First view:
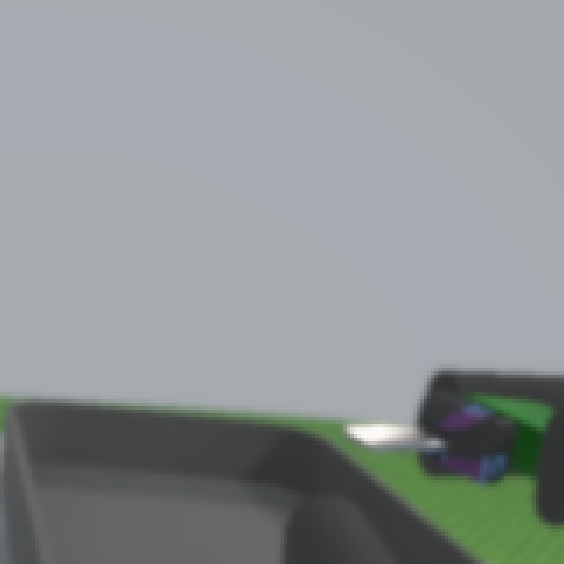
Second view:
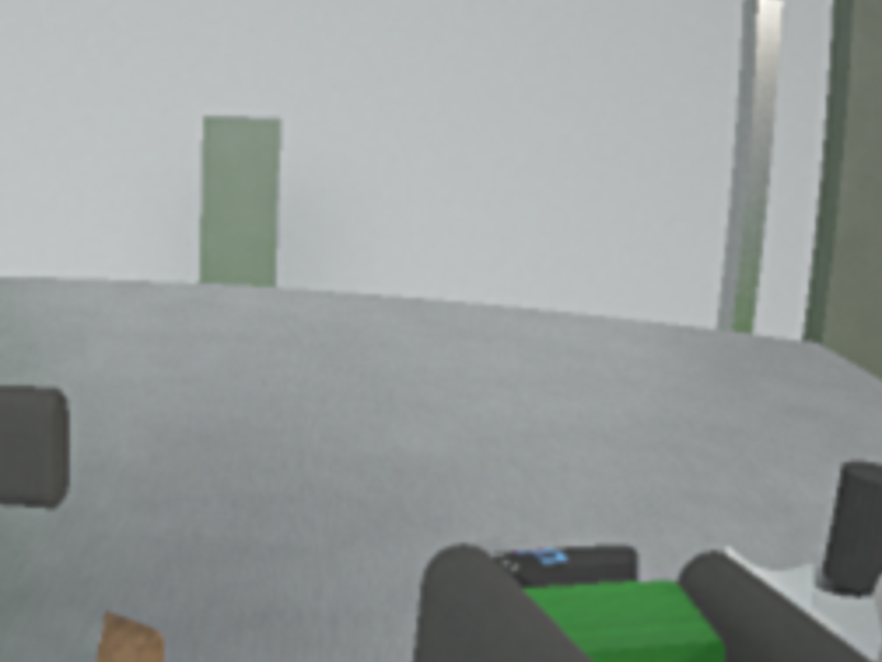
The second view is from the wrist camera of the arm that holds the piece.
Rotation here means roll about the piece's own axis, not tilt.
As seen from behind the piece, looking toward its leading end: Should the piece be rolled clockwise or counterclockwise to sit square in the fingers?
Clockwise
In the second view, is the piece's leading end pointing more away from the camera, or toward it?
Away
